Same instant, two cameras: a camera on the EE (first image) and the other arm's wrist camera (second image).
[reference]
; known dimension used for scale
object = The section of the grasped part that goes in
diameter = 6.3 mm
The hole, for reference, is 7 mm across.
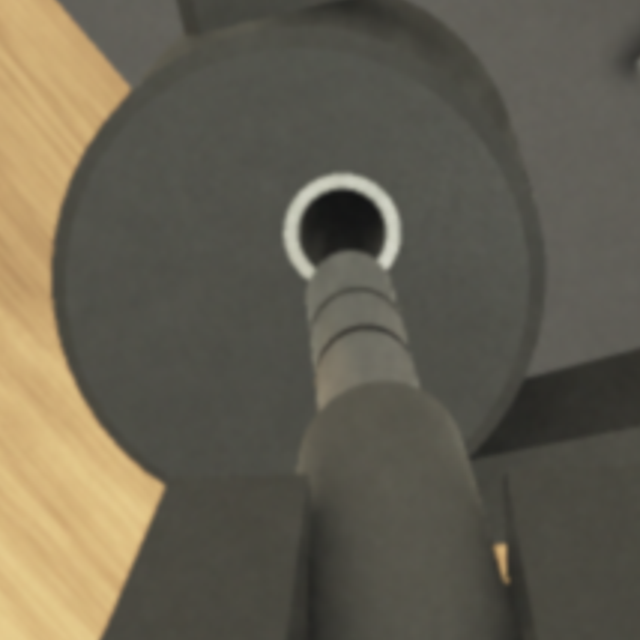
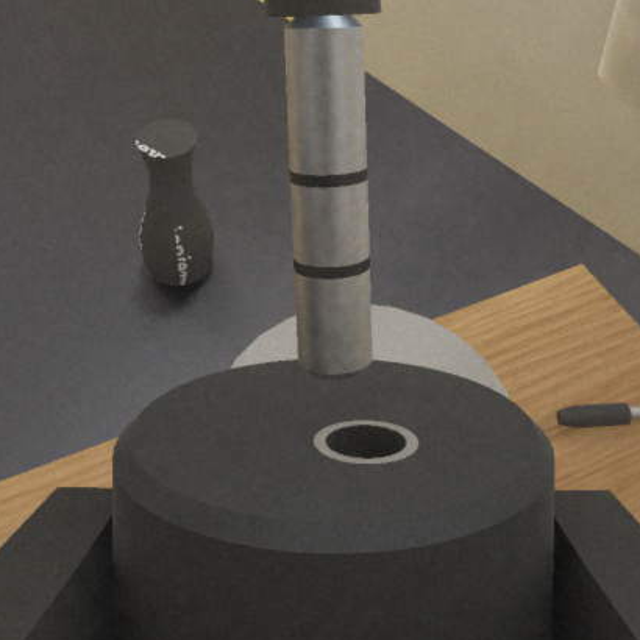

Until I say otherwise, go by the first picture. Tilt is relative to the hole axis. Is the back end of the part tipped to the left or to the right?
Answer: right
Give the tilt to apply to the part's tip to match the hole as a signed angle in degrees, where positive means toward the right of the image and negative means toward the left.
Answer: +6°
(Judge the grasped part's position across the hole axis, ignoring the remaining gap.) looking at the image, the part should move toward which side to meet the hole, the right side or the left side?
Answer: the left side
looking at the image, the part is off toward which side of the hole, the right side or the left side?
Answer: the right side
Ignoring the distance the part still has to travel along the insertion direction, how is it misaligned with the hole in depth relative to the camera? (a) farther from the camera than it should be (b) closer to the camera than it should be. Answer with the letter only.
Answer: a
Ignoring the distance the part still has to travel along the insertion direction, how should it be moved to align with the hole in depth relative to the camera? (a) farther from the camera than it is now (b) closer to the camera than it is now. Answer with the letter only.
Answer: b
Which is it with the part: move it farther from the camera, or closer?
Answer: Move it closer to the camera, 2.4 mm.
